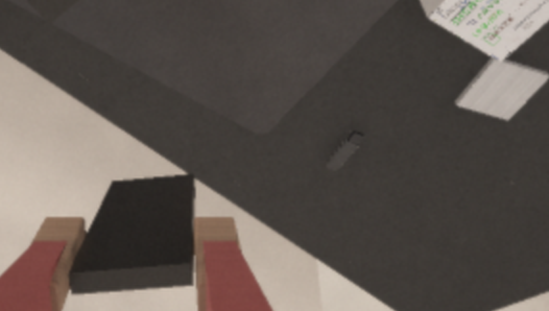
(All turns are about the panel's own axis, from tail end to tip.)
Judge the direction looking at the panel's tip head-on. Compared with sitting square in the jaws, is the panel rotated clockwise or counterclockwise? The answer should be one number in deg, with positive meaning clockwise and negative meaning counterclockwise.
+6.1
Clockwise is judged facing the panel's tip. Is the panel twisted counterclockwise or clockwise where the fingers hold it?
clockwise
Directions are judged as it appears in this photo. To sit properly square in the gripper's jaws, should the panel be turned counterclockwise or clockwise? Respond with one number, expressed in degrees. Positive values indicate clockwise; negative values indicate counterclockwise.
+6.1
